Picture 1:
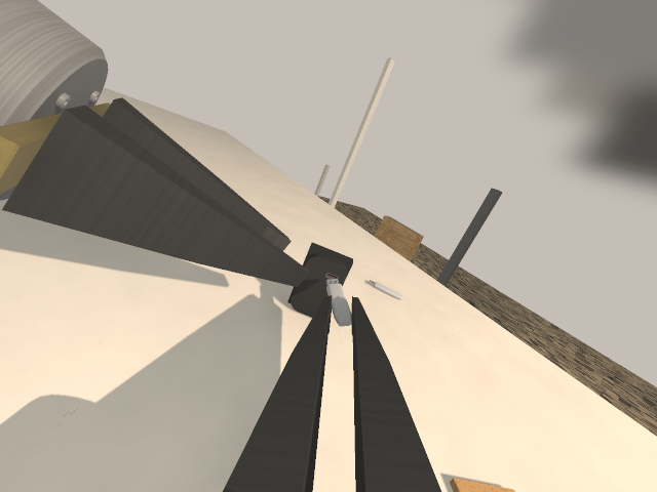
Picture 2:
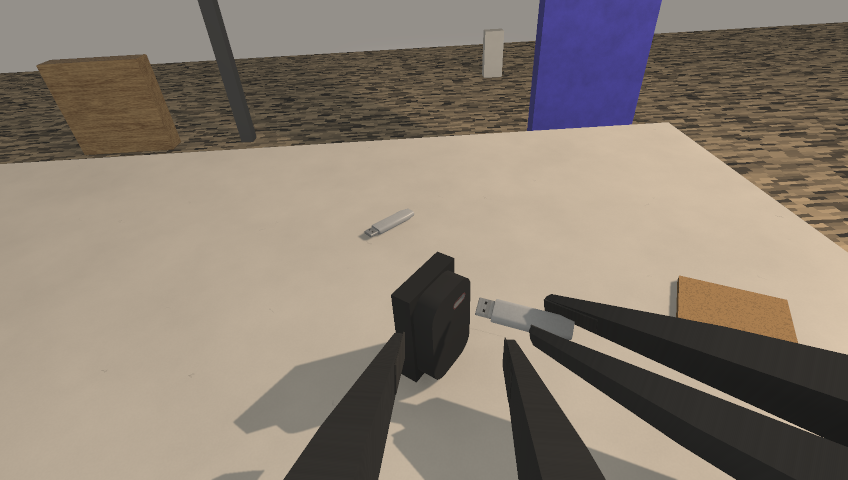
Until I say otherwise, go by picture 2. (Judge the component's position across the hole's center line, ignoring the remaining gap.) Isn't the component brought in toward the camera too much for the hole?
Yes
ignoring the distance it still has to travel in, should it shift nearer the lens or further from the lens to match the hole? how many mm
further from the lens, 1 mm
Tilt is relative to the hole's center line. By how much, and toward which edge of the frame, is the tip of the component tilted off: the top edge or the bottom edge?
9.0° toward the bottom edge
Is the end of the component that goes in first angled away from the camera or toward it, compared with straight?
toward
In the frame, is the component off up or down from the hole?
up
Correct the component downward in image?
Yes
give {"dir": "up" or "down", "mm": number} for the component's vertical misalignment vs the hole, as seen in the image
{"dir": "up", "mm": 1}
